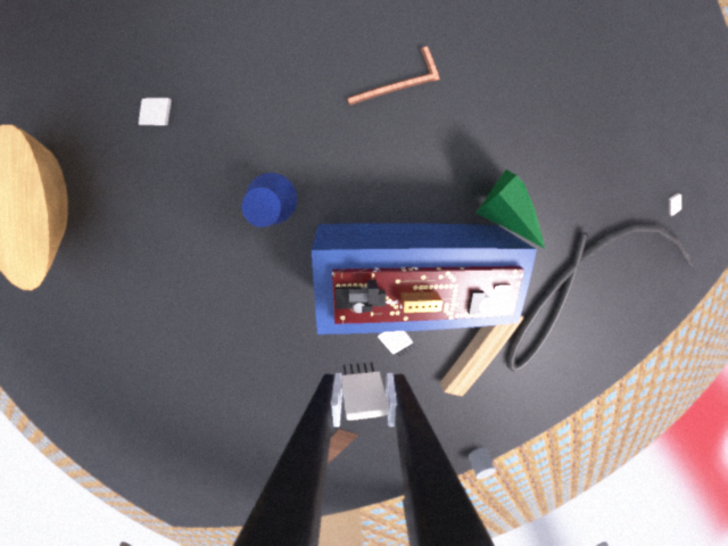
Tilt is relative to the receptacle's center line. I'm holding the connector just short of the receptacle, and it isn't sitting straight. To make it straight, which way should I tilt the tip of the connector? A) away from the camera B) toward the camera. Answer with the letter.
A
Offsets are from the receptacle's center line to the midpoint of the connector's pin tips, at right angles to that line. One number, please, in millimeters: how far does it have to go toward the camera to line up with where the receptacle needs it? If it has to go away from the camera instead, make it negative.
+11.2 mm
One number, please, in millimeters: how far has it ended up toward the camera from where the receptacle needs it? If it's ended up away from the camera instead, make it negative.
-11.2 mm
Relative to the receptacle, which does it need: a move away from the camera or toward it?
toward
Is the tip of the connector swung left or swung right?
It's swung left.
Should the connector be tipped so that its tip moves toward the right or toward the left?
Its tip should move toward the right.
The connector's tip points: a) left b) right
a
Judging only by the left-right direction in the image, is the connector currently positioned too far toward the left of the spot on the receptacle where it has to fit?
Yes
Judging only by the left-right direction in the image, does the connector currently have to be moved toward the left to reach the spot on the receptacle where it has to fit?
No
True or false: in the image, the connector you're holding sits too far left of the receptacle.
True
